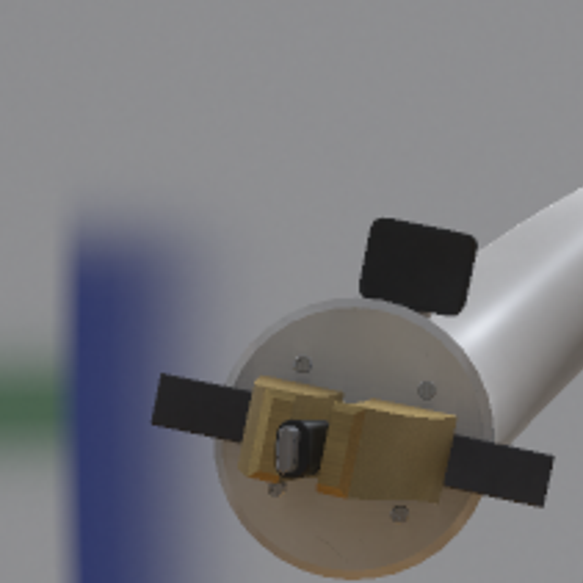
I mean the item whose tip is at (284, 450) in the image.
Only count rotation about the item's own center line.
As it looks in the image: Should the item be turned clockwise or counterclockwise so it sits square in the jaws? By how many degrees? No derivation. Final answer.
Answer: Clockwise, 8 deg
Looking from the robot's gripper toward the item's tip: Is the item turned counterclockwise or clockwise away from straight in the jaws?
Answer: Clockwise
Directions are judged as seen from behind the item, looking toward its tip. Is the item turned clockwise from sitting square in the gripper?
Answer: Yes
